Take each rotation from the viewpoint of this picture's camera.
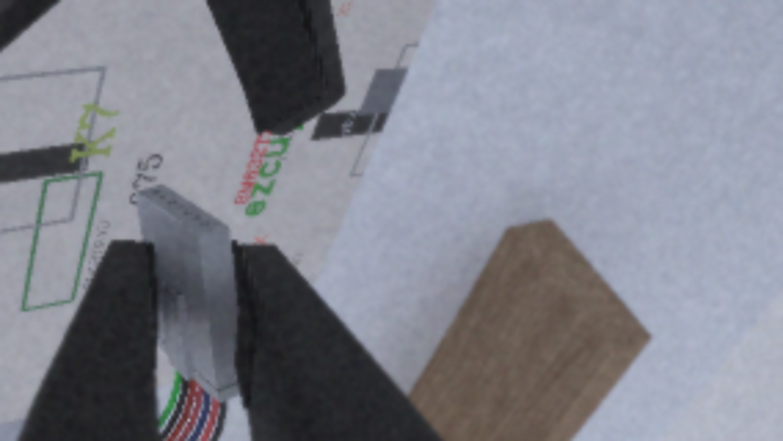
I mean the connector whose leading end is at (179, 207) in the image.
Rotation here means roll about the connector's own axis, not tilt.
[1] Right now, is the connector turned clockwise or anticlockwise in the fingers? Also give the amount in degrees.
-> Anticlockwise, 26 deg
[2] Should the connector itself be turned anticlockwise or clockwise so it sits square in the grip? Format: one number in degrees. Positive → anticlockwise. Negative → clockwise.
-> -26
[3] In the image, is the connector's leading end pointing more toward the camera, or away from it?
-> Toward
